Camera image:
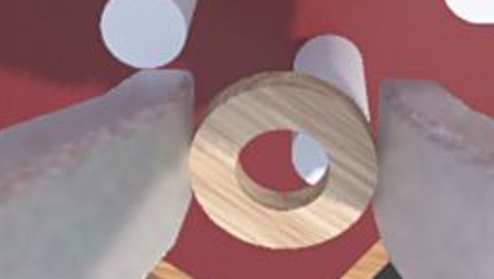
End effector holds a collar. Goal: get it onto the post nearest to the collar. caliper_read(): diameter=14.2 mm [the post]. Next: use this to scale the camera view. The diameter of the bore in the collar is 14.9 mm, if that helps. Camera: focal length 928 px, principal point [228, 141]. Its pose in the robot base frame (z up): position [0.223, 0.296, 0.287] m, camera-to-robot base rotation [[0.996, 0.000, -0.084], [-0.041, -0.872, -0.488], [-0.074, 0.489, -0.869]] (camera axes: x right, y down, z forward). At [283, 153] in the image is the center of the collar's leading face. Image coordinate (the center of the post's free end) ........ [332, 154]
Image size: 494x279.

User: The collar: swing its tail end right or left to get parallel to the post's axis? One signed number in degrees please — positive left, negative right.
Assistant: -1
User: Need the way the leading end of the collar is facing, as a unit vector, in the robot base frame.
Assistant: [0.01, -0.01, -1.00]
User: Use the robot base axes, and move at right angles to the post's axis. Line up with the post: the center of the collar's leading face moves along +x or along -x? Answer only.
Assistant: +x
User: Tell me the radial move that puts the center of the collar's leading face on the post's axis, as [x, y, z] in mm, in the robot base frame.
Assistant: [8.2, -6.6, 0.0]
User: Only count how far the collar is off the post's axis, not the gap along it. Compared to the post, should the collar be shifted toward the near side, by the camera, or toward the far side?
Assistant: Toward the far side, 6.7 mm.
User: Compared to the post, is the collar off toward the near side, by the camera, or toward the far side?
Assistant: Toward the near side, 6.7 mm.
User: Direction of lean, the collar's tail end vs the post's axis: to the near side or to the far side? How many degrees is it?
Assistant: 0°
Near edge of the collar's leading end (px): [282, 70]
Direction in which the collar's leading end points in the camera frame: [0.09, -0.48, 0.87]
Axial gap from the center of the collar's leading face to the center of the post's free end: 11.2 mm
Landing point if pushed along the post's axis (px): [285, 120]
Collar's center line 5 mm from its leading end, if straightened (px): [282, 169]
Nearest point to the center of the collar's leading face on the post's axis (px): [334, 188]
